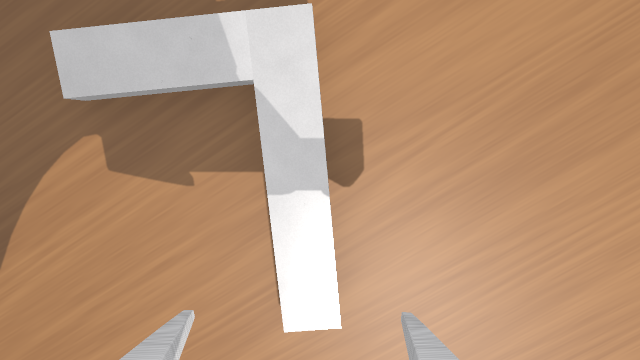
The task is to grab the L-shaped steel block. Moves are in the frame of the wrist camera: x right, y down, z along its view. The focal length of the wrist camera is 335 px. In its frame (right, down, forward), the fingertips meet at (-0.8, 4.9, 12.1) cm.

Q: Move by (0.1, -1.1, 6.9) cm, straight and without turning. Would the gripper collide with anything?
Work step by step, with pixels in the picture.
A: Path of the gripper's tip: (297, 314) to (307, 245)
Height above the table: 6.2 cm to -0.8 cm
After 6.3 cm, a finger hits the table at (379, 253).
Answer: Yes
